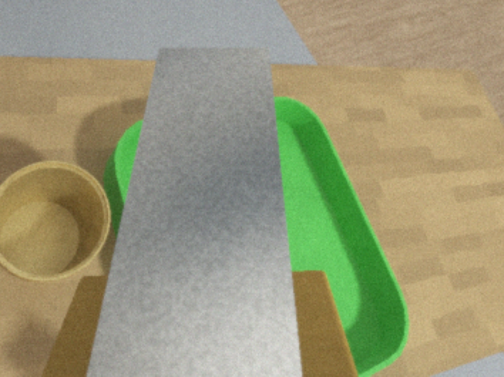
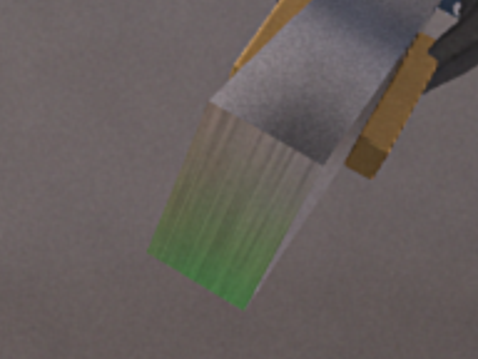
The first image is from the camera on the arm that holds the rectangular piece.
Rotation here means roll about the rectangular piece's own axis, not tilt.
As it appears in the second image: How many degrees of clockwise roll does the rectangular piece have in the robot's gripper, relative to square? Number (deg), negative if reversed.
0

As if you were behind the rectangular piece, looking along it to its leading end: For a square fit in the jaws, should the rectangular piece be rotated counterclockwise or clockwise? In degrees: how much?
0 deg
